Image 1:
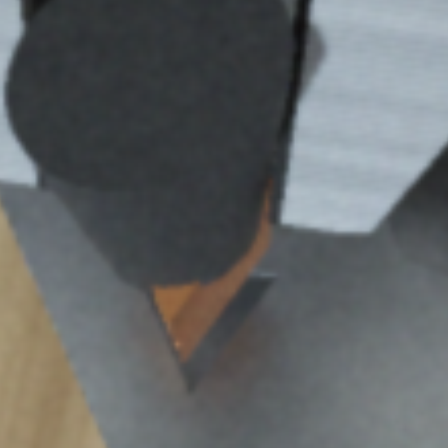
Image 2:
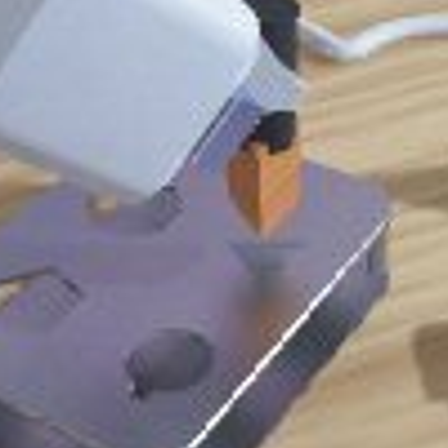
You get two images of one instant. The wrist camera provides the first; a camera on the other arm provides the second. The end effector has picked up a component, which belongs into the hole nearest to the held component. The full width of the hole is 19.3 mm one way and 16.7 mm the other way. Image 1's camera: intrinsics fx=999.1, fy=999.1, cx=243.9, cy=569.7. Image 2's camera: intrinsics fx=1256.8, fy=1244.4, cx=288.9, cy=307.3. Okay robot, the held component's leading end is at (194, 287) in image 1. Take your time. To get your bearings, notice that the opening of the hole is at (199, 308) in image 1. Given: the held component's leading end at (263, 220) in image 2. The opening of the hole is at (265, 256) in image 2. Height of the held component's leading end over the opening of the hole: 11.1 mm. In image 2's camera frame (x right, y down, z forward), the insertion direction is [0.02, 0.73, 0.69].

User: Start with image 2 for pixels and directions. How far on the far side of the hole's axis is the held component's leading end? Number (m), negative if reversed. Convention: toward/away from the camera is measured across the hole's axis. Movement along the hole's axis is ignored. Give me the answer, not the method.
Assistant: 0.000
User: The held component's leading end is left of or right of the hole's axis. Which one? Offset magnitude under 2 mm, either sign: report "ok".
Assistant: ok
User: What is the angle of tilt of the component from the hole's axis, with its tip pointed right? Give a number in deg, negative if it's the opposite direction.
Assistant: -0.1
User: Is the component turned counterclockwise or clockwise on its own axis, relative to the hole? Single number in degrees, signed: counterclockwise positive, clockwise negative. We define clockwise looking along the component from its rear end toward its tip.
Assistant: 0.0
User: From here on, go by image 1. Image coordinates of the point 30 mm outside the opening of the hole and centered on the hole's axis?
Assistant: (186, 243)
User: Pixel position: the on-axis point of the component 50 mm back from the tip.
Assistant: (158, 112)
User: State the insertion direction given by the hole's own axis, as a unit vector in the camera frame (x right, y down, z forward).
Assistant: [0.00, -0.04, 1.00]
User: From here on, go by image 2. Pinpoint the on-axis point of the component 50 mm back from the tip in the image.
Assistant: (256, 30)
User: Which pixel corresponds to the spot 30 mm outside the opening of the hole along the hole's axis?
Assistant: (261, 154)
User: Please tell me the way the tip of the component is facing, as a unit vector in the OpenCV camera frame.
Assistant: [0.02, 0.73, 0.69]
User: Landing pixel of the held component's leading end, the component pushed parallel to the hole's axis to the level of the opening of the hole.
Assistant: (265, 257)
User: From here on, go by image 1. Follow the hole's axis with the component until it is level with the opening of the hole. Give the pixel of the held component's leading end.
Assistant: (198, 308)
